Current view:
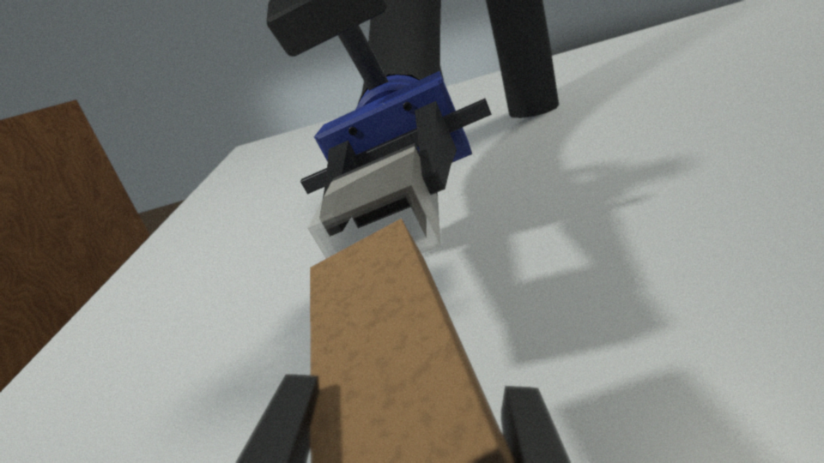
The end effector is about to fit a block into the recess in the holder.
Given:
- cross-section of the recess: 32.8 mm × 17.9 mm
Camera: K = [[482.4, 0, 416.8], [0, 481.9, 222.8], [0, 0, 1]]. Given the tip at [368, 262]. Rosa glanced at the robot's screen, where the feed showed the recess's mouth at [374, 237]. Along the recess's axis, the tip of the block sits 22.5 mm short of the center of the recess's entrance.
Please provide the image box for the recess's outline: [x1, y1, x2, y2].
[322, 199, 426, 272]

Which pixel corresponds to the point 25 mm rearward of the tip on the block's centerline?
[378, 308]

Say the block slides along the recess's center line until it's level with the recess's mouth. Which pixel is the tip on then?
[375, 231]

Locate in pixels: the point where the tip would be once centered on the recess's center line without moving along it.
[367, 269]

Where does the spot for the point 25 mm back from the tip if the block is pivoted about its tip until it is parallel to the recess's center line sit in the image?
[358, 309]

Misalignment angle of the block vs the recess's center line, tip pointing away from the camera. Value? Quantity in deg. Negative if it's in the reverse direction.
3.0

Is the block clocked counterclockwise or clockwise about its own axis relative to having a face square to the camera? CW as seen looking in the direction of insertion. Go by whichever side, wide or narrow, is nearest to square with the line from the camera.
Counterclockwise

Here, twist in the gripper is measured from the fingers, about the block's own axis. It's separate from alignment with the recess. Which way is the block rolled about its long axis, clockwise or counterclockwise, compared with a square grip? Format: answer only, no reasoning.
Counterclockwise

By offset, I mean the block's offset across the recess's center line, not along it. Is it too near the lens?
Yes

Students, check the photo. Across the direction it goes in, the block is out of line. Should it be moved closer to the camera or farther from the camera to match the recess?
Farther

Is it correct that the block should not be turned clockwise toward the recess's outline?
No

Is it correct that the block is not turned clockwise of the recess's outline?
Yes
